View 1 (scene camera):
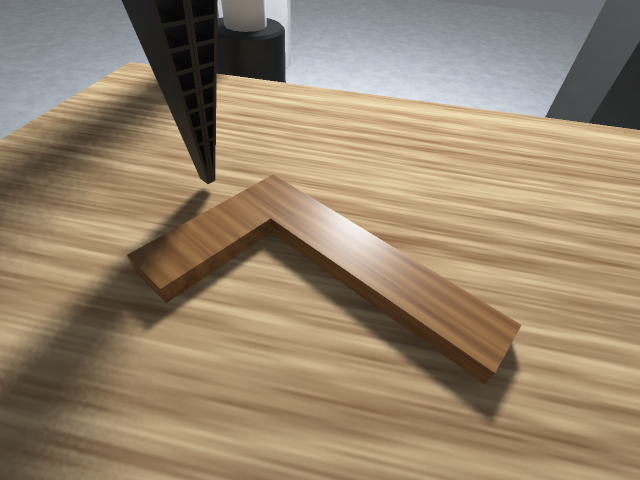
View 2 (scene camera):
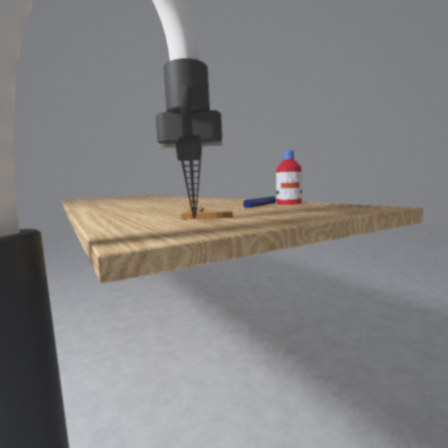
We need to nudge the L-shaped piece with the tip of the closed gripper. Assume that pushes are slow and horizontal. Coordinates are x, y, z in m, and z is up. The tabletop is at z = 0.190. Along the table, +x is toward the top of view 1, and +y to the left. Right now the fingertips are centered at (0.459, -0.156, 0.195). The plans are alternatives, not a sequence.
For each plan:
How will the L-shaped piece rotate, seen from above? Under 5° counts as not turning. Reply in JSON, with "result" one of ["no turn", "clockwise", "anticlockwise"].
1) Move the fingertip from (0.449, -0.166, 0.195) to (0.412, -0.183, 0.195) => {"result": "anticlockwise"}
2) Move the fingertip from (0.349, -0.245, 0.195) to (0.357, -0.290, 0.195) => {"result": "anticlockwise"}
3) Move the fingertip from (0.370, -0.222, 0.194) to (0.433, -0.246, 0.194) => {"result": "anticlockwise"}
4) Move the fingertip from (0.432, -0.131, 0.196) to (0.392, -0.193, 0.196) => {"result": "anticlockwise"}
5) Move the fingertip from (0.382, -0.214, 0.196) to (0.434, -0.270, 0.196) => {"result": "anticlockwise"}
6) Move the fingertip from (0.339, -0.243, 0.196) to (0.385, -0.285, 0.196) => {"result": "anticlockwise"}
